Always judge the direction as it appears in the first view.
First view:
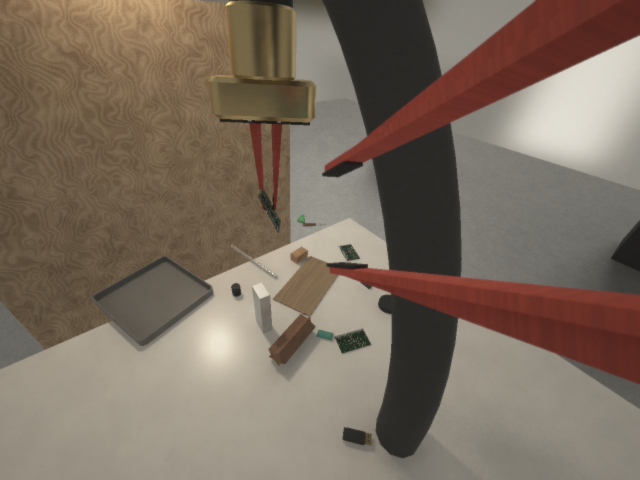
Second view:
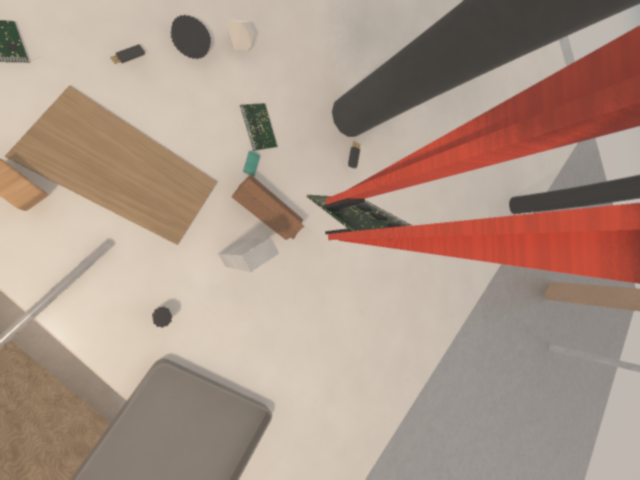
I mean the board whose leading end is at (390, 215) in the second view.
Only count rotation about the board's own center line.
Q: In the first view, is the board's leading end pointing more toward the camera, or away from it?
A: toward
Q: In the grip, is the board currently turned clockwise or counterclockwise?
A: counterclockwise
